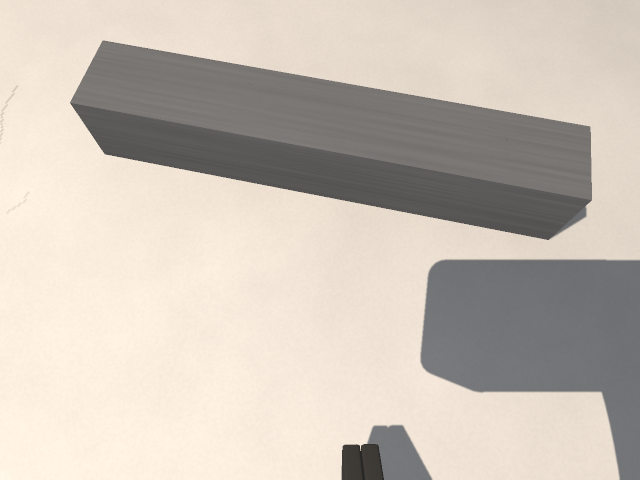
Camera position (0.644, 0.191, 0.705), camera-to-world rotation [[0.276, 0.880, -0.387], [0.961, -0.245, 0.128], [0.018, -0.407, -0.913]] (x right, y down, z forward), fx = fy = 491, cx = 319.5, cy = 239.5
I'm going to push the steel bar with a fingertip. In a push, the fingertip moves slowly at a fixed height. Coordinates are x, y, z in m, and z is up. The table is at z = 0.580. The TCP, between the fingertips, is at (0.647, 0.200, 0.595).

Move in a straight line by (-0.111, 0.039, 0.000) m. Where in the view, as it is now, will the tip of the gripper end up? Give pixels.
(369, 32)

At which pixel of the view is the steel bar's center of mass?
(328, 141)

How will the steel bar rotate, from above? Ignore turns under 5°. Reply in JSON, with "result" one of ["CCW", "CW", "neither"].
{"result": "CCW"}
